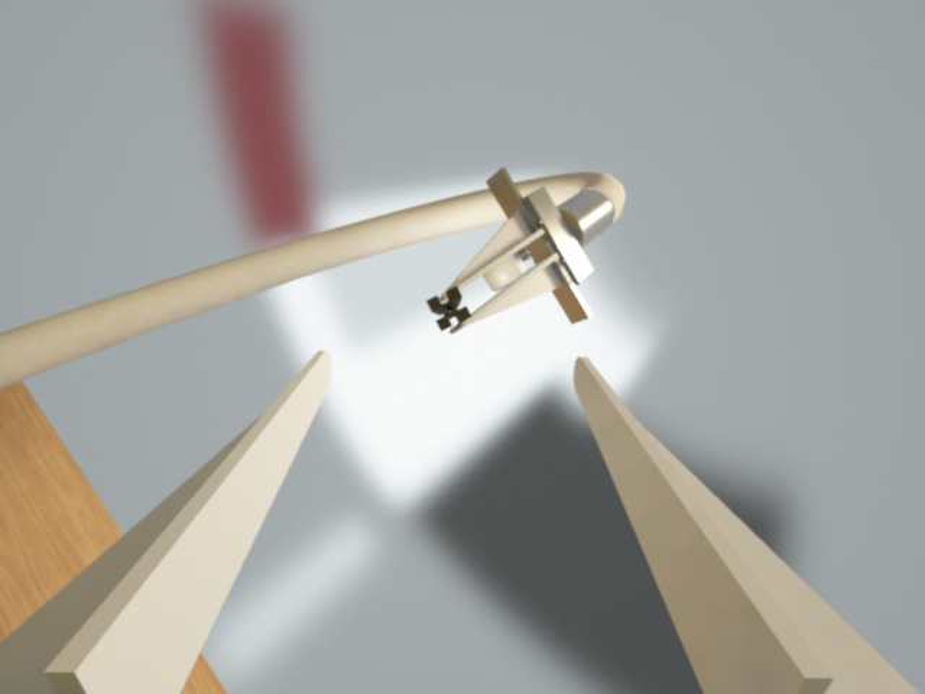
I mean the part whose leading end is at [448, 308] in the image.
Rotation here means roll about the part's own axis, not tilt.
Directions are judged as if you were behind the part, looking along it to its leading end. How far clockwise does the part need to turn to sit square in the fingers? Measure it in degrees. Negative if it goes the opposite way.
7.3
